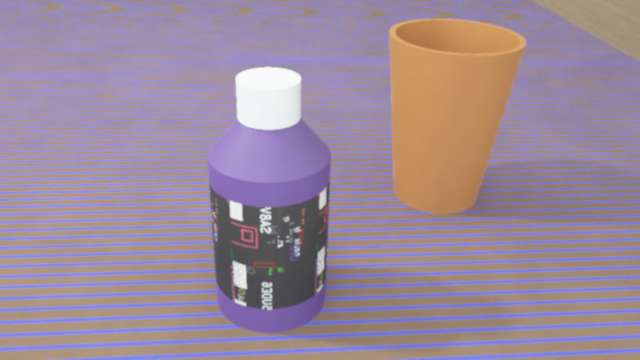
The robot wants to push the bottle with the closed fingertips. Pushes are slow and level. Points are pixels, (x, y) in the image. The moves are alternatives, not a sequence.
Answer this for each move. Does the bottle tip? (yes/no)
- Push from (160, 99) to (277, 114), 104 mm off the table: yes
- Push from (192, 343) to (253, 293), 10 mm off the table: no
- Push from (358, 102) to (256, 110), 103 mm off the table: yes
